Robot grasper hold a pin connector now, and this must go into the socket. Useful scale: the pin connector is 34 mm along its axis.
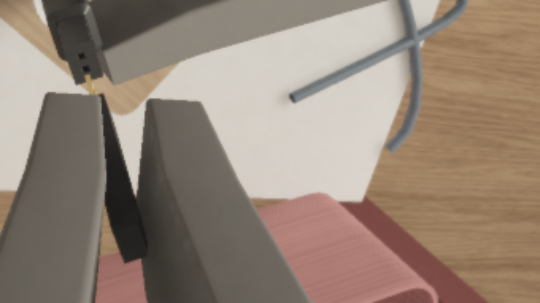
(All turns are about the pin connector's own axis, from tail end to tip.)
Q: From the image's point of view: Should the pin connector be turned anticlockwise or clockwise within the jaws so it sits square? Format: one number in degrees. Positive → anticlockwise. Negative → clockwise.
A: -21
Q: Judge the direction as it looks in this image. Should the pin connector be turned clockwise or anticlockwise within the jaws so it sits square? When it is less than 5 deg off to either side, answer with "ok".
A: clockwise
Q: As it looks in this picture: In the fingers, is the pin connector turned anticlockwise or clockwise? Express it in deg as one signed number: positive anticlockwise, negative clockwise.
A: 21
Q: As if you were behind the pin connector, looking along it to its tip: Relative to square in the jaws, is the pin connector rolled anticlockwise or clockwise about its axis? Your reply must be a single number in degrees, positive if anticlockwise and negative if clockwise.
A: 21
